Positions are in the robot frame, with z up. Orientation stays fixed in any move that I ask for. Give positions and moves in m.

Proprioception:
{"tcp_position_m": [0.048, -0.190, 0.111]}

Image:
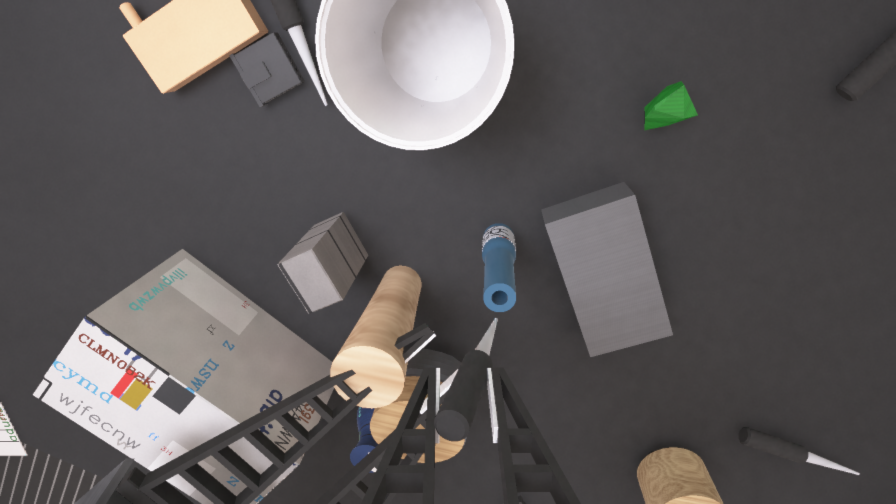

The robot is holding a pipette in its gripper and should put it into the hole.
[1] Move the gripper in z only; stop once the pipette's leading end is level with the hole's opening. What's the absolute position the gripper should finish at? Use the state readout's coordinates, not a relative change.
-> [0.048, -0.190, 0.109]
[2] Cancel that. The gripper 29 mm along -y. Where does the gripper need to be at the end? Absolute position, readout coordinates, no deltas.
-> [0.048, -0.219, 0.111]
